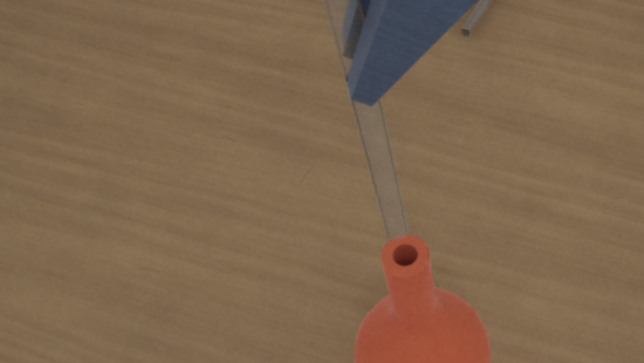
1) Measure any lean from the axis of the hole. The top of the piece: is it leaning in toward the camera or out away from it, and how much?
In toward the camera, 3 degrees
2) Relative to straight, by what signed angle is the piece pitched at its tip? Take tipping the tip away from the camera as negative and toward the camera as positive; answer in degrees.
-3°
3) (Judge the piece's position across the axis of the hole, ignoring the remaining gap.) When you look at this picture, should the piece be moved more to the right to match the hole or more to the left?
right
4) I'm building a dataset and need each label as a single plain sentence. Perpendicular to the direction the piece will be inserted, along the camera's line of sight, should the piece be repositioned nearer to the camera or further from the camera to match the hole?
It should be repositioned nearer to the camera.
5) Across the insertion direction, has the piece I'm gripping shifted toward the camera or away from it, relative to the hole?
It has shifted away from the camera.
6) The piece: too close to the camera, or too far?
Too far
